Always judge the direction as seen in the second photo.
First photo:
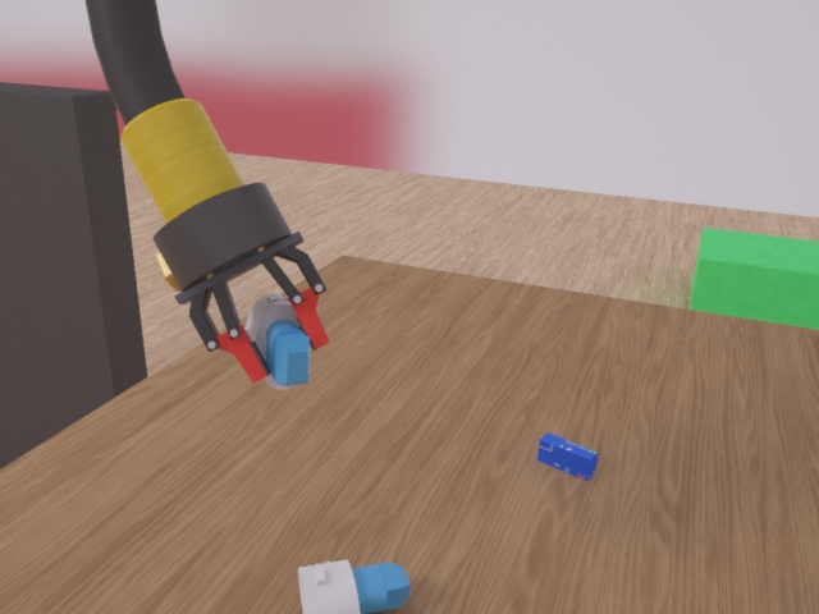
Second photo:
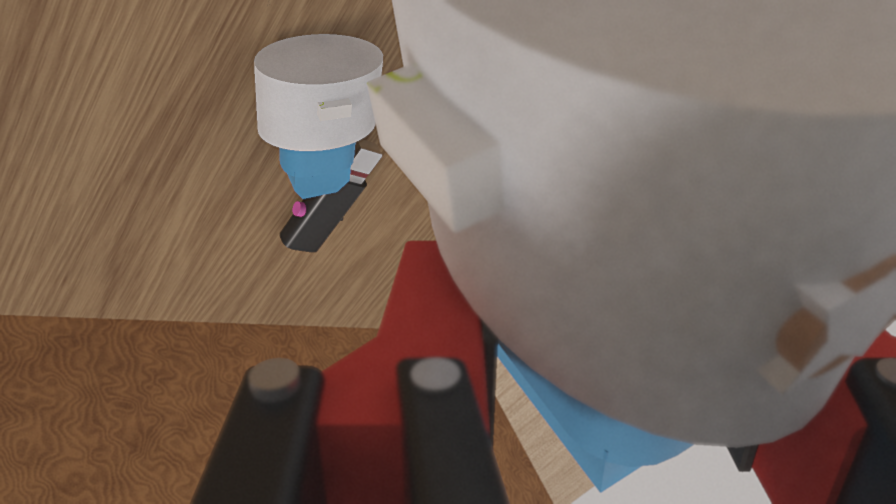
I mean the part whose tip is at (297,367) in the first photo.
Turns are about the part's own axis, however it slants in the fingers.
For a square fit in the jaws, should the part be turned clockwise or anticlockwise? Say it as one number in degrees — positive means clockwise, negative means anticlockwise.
29.4
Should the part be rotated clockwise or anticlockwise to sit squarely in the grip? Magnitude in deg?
29.4 degrees clockwise
